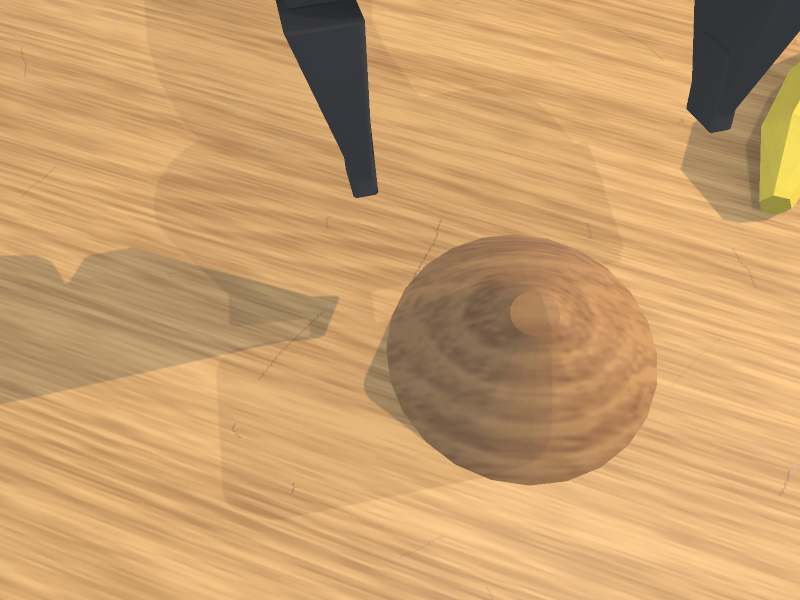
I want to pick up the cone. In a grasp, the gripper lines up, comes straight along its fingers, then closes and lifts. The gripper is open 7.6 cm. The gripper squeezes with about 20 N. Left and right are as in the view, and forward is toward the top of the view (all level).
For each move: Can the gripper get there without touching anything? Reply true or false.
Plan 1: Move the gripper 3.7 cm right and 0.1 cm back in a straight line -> true
